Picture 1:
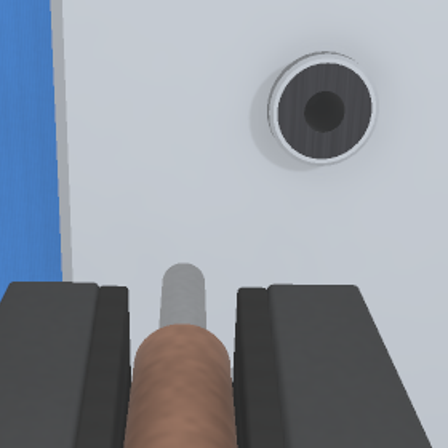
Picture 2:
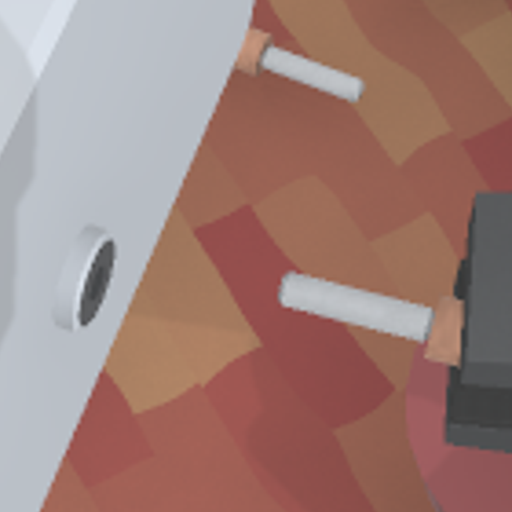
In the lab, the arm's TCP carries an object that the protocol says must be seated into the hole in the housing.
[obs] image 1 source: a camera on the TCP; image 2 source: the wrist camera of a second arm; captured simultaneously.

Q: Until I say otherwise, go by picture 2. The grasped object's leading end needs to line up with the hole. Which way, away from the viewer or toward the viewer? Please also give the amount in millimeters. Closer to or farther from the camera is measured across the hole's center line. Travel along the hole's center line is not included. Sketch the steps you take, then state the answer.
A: Leading end at (281, 287), hole at (97, 283)
Gap along the axis ≈ 16.4 mm
Pushed straight in, it lands at (149, 245)
Its miss has a component of 38.3 px away from the viewer
Scale that way ≈ 2.05 px/mm
Offset = 38.3 / 2.05 = 18.7 mm
Answer: toward, 18.7 mm
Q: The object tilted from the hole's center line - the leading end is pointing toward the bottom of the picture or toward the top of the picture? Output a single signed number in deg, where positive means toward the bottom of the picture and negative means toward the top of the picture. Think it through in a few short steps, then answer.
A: Leading end at (281, 287)
20 mm back along its center line: (449, 330)
If it were straight, that would be at (447, 339)
The difference has a component of 9.3 px toward the top of the picture
At about 8.77 px/mm, that's 9.3 / 8.77 = 1.1 mm
Its back end leans asin(1.1 / 20) = 3° that way, so its leading end points toward the bottom of the picture
Answer: 3
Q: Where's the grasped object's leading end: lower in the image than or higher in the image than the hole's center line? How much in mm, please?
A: higher, 5.7 mm
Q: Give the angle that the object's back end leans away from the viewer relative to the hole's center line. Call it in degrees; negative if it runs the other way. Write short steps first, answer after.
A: If it were straight, the object would be seen about 82° from end-on
It's seen about 84° from end-on
Its back end leans 84 - 82 = 2° away from the viewer, so its leading end points toward the viewer
Answer: 2
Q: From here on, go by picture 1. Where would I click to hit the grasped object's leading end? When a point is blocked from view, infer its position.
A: (183, 280)
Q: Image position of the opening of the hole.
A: (324, 111)
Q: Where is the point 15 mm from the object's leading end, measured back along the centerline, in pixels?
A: (182, 350)
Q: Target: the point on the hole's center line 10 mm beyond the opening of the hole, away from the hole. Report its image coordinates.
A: (338, 127)
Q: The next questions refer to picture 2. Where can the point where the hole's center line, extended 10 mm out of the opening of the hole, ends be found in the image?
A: (185, 311)
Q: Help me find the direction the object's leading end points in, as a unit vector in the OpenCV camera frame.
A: [-0.96, -0.25, 0.13]
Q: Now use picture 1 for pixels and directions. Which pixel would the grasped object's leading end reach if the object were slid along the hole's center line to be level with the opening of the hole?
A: (184, 233)
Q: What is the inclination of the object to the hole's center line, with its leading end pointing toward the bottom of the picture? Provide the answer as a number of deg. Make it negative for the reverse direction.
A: -3
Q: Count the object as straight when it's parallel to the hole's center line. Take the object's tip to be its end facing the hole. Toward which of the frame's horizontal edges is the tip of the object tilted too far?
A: Toward the top edge
